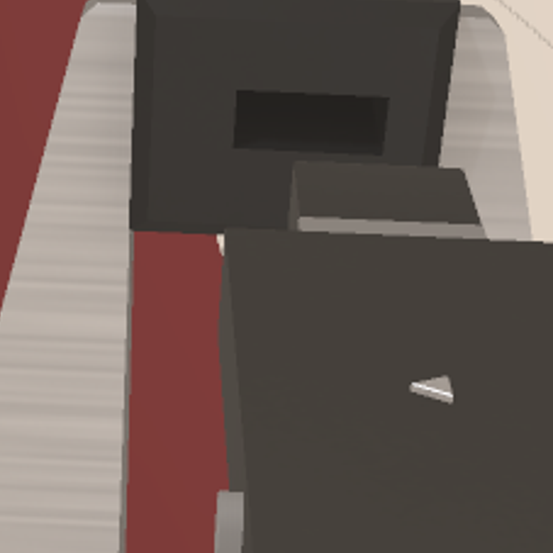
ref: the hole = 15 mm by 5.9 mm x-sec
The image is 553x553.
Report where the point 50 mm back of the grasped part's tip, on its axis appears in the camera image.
[434, 482]
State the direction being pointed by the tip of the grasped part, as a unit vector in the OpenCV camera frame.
[0.04, -0.57, 0.82]
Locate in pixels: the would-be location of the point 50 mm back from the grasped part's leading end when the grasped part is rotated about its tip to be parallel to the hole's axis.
[425, 482]
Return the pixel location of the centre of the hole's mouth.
[310, 123]
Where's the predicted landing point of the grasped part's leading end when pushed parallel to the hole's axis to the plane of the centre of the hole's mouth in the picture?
[358, 103]
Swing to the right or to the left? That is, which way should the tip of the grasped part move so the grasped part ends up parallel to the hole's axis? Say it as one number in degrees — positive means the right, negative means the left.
+1
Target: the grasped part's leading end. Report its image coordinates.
[374, 193]
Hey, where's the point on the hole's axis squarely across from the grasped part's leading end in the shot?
[319, 215]
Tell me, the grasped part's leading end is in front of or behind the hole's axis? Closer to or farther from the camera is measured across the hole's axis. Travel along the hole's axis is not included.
in front
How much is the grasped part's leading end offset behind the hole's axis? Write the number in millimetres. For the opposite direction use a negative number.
-1.1
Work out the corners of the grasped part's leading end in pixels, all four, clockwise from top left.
[297, 160], [458, 168], [449, 225], [292, 218]
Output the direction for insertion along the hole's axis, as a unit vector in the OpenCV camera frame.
[0.05, -0.57, 0.82]
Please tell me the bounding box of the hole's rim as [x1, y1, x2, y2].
[232, 89, 389, 155]
